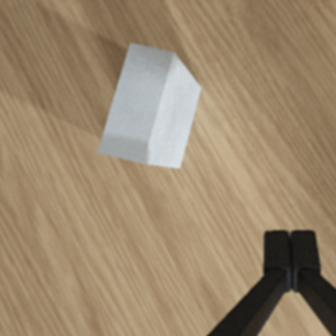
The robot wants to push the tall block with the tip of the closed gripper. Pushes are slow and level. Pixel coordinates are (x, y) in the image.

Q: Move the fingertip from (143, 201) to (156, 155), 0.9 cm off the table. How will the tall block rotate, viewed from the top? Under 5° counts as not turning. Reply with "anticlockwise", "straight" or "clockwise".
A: straight
